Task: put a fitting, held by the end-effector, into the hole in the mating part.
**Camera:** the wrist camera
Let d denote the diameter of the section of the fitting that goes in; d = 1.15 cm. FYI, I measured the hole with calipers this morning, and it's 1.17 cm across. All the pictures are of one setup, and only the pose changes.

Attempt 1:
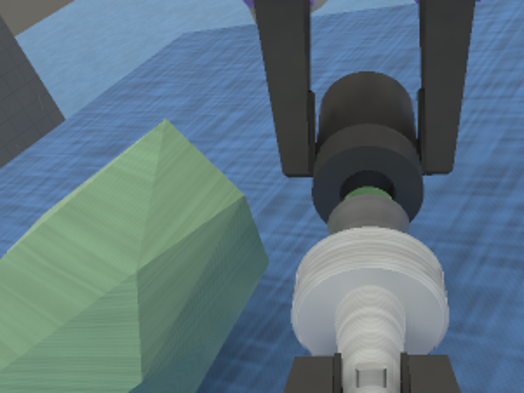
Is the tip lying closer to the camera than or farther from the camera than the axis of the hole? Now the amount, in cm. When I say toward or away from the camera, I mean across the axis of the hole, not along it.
0.00 cm
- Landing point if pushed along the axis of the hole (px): (367, 194)

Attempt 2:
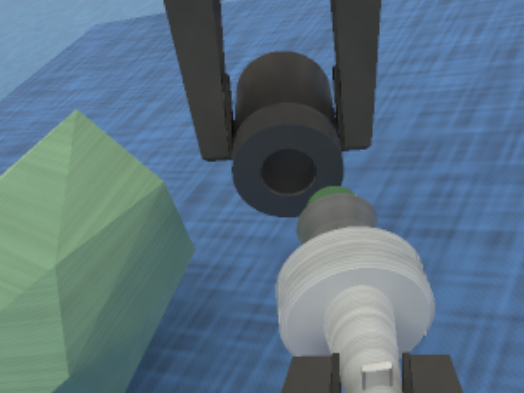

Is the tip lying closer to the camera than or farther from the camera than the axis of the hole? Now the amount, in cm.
Farther, 0.33 cm
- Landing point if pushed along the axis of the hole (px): (329, 181)

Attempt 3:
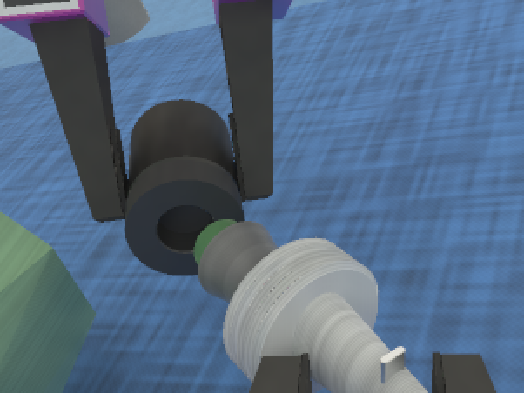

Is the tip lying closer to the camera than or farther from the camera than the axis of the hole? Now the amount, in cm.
Closer, 0.06 cm
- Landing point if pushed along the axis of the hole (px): (216, 224)

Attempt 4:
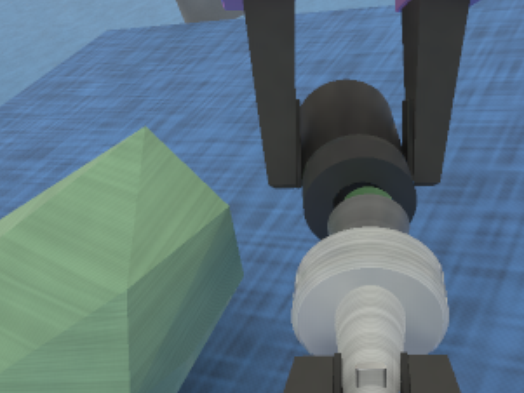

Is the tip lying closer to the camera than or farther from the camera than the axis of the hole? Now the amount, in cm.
Closer, 0.02 cm
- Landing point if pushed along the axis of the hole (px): (367, 203)

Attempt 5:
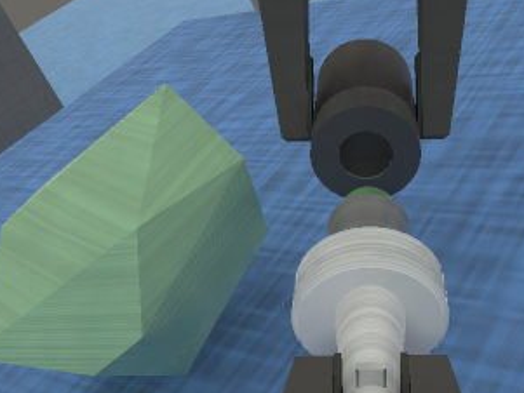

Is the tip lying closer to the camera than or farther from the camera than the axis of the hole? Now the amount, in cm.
Farther, 0.60 cm
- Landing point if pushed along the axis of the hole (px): (367, 178)

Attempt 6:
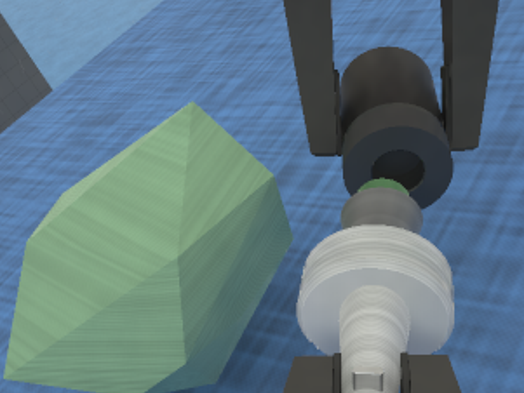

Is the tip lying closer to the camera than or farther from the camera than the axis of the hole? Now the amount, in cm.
Closer, 0.09 cm
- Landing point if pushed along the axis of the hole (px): (380, 171)
